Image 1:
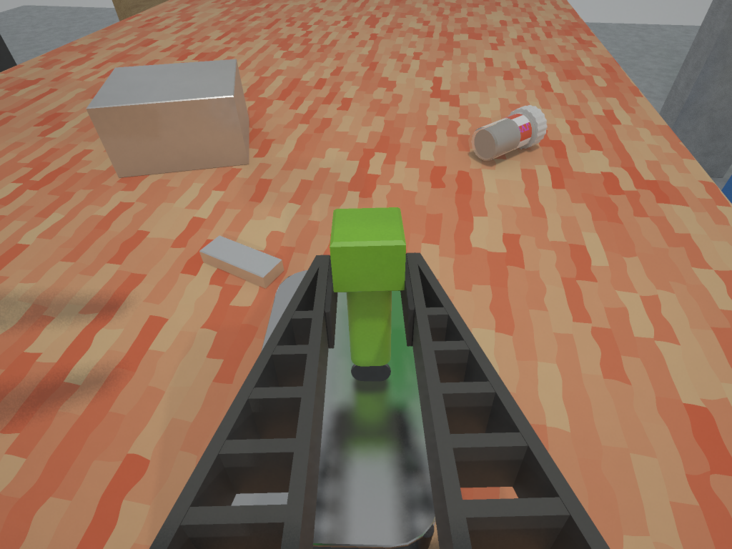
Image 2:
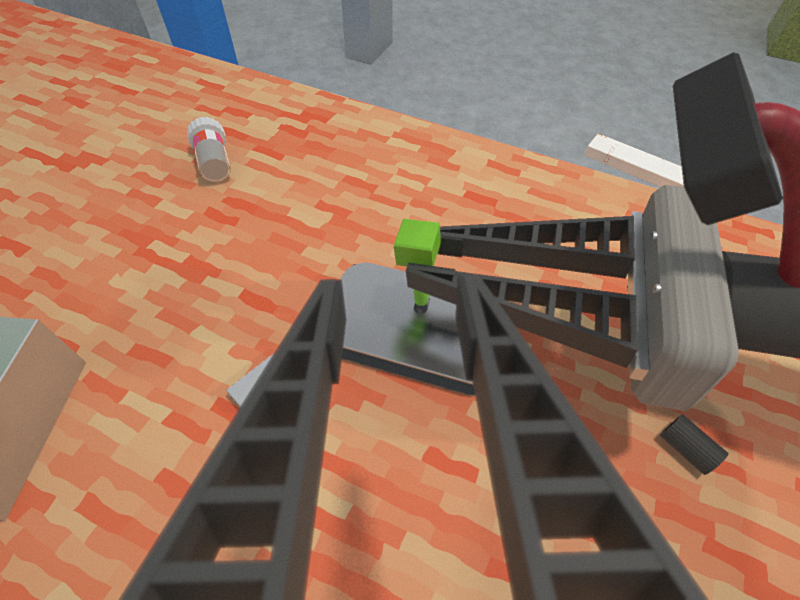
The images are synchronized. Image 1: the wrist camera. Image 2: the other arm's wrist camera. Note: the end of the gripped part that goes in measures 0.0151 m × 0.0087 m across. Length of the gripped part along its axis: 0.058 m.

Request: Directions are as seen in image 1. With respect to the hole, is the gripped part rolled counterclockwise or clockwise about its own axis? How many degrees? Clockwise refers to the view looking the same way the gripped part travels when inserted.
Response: counterclockwise, 2°
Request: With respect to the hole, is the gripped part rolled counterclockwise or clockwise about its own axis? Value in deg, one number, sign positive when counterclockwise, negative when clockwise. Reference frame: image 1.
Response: 2
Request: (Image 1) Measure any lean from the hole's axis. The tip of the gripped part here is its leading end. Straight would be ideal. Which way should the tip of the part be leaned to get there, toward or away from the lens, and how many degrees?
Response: Away from the lens, 6°
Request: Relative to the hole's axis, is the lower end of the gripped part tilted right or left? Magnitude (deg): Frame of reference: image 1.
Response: right, 1°
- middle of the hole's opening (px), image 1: (370, 370)
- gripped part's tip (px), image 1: (370, 357)
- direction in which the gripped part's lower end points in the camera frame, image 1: [0.02, 0.80, 0.60]
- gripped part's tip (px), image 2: (422, 296)
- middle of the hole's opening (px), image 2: (421, 304)
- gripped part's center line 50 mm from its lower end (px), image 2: (417, 242)
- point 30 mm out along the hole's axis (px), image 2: (424, 276)
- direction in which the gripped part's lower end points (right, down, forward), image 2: [0.09, 0.59, 0.80]
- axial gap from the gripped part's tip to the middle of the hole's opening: 9.0 mm
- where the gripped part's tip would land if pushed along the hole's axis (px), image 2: (421, 304)
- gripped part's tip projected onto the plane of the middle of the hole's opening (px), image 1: (370, 370)
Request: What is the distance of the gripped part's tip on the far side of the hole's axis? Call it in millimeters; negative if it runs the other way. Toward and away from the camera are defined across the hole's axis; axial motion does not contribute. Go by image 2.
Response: 0.0
